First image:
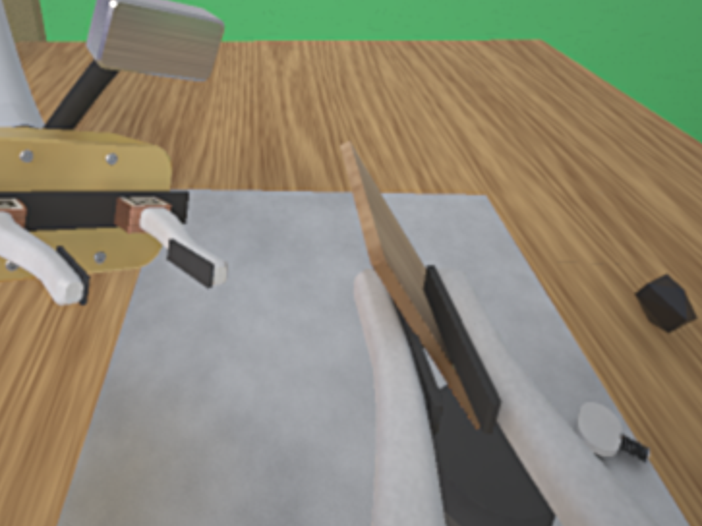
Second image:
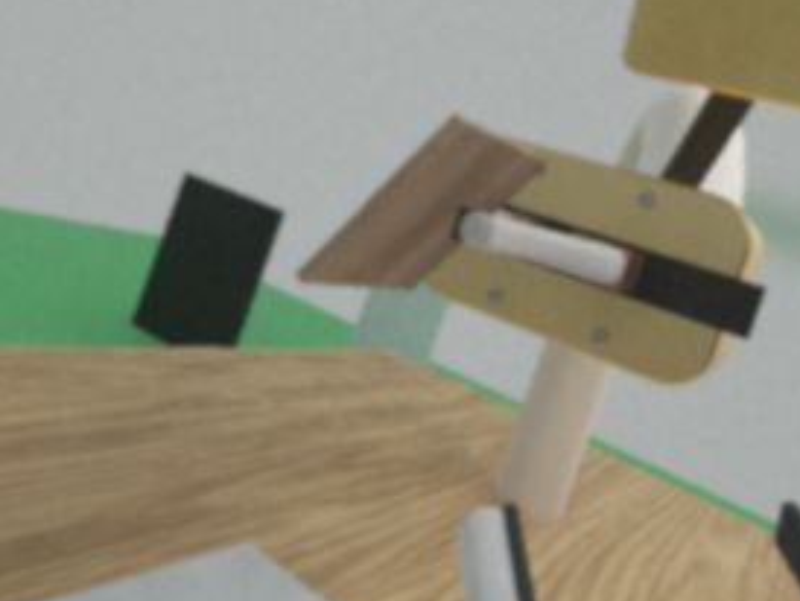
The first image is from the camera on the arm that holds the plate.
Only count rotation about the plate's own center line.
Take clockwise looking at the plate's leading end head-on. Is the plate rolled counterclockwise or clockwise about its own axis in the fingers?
clockwise

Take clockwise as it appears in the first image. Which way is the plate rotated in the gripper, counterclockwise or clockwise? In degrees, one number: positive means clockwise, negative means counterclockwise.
-31

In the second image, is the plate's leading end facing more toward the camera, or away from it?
toward

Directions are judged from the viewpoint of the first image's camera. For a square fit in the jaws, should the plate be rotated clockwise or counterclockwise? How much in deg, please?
31° clockwise
